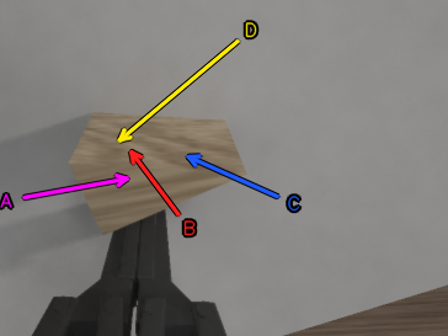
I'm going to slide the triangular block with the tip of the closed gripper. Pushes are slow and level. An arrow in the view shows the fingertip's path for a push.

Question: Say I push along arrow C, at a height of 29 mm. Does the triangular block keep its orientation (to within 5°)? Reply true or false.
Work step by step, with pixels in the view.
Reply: The push goes from [277, 196] to [188, 156].
In the view, it goes mostly left.
The center of mass is at [141, 161]. Projected to the push's height, it's at [138, 180].
The push's line passes above the center of mass.
Pushing left, above the center of mass, turns it counterclockwise.
Answer: false
